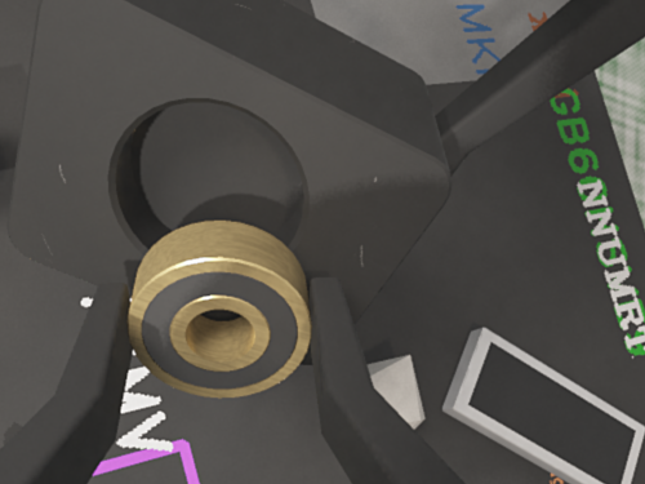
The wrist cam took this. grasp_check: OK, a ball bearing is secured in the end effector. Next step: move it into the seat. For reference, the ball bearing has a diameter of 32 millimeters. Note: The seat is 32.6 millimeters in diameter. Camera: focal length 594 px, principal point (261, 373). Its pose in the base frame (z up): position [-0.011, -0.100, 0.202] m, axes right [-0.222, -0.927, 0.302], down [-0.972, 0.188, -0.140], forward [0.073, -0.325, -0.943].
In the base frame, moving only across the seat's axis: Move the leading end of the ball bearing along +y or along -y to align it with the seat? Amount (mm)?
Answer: +y, 3.4 mm
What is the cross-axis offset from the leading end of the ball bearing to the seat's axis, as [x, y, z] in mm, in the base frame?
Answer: [11.7, 3.4, 12.6]
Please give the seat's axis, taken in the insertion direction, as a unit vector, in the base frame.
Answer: [0.71, -0.45, -0.54]
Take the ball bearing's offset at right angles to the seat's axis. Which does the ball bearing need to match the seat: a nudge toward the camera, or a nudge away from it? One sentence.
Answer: It needs a nudge toward the camera.
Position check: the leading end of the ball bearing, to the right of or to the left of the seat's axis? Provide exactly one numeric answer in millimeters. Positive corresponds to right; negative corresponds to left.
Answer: +6.7
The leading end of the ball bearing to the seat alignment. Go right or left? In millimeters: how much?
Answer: left, 6.7 mm
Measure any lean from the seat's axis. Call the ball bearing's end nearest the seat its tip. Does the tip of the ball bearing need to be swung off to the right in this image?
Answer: Yes.
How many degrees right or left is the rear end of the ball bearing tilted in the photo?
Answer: 7° right.
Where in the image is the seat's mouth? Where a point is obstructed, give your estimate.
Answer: (208, 202)
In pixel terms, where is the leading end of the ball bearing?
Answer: (221, 296)
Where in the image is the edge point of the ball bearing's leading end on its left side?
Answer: (136, 278)
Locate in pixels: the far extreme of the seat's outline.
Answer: (190, 276)
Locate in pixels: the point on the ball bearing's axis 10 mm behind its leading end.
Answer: (220, 331)
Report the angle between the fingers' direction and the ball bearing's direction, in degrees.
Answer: 0°
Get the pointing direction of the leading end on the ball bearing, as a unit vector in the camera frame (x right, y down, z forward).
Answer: [-0.03, -0.70, 0.71]
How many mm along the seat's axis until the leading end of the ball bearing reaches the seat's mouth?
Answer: 3.4 mm
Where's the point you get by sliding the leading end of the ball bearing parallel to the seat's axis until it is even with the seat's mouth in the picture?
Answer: (224, 285)
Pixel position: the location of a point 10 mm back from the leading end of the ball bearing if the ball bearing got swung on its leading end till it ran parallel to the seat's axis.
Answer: (213, 331)
